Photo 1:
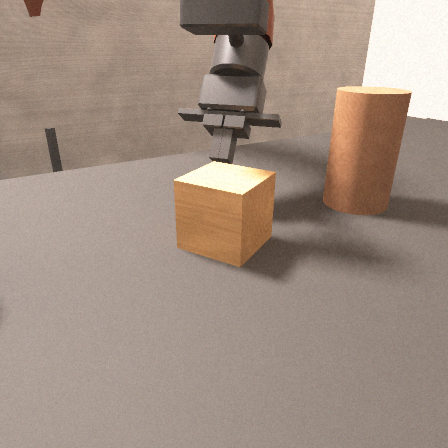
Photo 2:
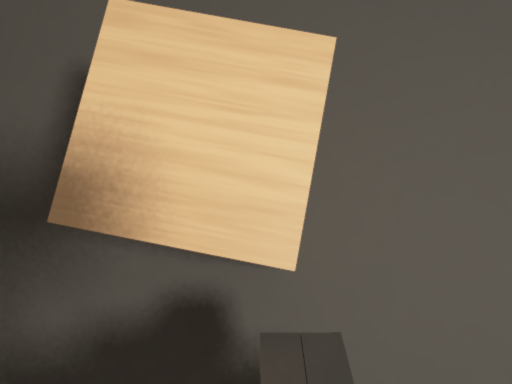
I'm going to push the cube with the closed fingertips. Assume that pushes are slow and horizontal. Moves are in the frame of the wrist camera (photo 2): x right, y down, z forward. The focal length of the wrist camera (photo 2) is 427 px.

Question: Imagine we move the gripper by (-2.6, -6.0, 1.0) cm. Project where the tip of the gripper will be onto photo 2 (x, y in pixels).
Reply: (198, 123)

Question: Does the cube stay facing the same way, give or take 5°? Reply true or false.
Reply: false
